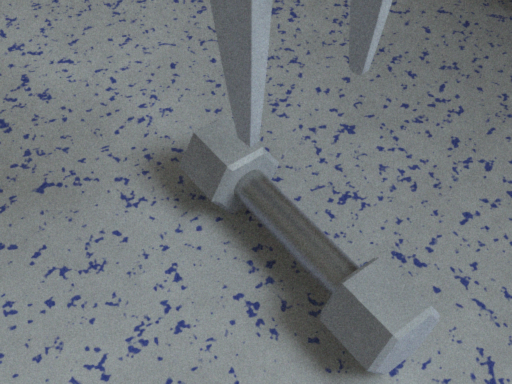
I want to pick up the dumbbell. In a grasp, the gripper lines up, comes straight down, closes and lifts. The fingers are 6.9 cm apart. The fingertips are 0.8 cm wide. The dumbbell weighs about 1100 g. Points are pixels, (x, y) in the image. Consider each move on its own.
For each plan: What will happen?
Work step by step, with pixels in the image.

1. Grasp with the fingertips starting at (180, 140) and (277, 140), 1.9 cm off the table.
Way in: clear.
The fingers overlap it by 2.8 cm from their tips.
They meet a corner or a slope.
That's too steep for friction to hold.
Answer: It slips out as the fingers close.

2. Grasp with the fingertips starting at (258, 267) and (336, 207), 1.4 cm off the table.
Way in: clear.
The fingers overlap it by 2.2 cm from their tips.
Width at the pads: 2.4 cm
Once gripped, the pads press on it about 5° from head-on.
Weight: about 1100 g
Center of mass: (297, 233), 0.3 cm horizontally from the middle of where it's gripped
The pads can hold that.
Answer: It's held firmly, and lifts cleanly.

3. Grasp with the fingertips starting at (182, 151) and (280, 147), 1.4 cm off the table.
Way in: clear.
The fingers overlap it by 3.4 cm from their tips.
They meet a corner or a slope.
That's too steep for friction to hold.
Answer: It slips out as the fingers close.
